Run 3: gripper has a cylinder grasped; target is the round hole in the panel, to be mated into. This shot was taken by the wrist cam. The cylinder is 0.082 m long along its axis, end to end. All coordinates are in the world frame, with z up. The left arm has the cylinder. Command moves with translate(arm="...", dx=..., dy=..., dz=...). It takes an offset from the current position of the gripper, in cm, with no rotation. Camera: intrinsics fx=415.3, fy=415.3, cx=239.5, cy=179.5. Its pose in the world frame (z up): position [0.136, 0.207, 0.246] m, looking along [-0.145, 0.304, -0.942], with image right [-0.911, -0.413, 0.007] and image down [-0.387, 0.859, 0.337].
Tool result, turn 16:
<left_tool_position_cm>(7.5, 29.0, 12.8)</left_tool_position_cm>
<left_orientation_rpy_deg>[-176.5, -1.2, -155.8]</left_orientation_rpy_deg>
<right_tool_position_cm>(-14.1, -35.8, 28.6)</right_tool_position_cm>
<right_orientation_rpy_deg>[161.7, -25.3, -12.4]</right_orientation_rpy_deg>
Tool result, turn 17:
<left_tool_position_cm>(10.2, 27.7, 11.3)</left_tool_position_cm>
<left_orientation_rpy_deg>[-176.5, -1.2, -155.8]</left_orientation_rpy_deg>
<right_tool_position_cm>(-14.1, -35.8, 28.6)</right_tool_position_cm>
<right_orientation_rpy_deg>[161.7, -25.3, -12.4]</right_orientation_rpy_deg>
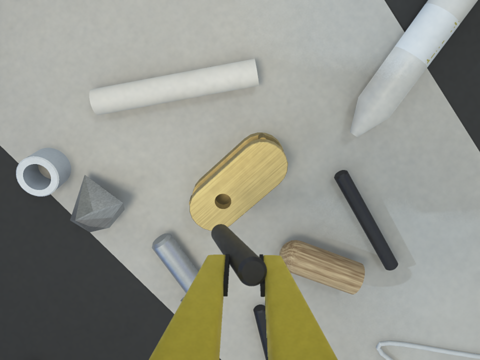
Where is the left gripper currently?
(10.2, 27.7, 11.3)
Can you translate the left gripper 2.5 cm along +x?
translate(arm="left", dx=2.5, dy=0.0, dz=0.0)
